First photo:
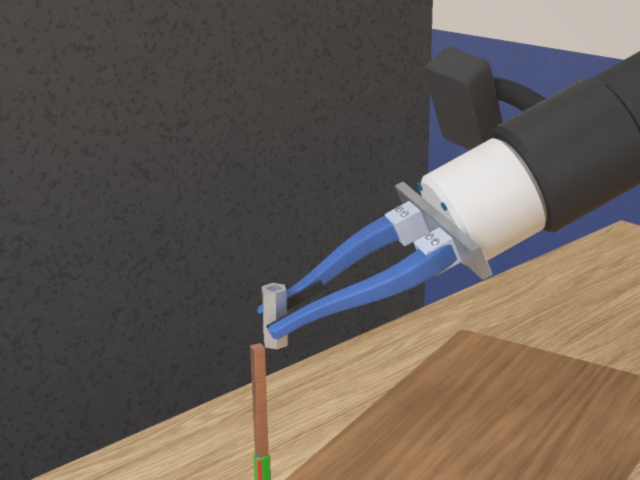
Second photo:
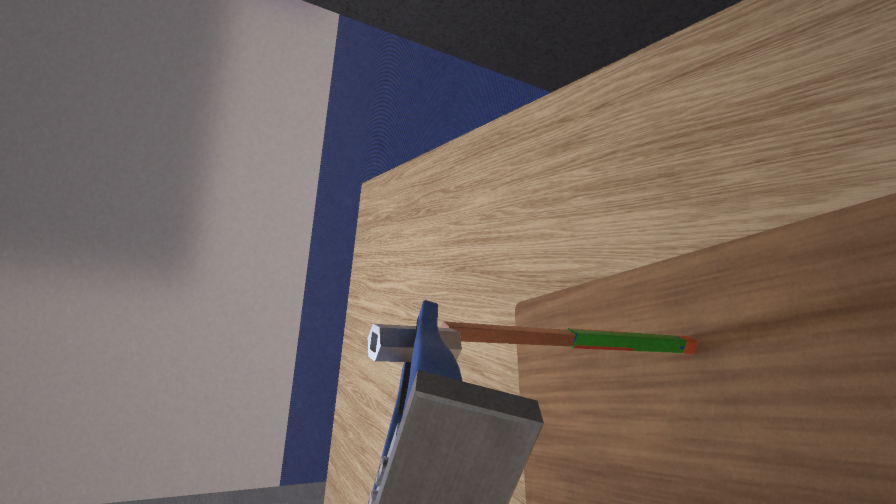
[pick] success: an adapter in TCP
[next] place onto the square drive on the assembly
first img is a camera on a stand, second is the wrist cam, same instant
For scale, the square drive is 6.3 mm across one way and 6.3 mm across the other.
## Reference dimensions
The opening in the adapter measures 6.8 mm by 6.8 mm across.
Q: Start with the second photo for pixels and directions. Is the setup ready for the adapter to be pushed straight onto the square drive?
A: Not yet. Twist the adapter 12° clockwise, as seen from its rear end. Move the adapter 5.6 mm up in the image and 8.7 mm away from the camera. Then slide it straight on.

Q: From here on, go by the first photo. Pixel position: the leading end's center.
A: (275, 343)

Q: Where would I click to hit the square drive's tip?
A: (257, 346)

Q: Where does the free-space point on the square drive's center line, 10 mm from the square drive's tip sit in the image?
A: (256, 330)

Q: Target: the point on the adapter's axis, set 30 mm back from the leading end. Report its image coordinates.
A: (274, 294)

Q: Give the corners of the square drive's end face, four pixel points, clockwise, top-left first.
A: (249, 345), (260, 343), (265, 347), (254, 350)

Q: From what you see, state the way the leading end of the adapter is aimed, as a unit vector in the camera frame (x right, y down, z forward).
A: [0.01, 0.93, 0.37]

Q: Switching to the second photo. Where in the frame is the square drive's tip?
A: (444, 331)

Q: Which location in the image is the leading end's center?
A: (453, 345)

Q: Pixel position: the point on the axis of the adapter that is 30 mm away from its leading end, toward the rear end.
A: (382, 342)

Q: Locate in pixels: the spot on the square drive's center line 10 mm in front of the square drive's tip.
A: (422, 329)

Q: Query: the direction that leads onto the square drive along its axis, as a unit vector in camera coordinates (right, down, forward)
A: [0.88, 0.13, 0.47]

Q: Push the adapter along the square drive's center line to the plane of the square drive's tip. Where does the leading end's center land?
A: (454, 345)

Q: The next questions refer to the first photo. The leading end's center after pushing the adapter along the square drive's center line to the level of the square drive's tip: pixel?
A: (275, 344)
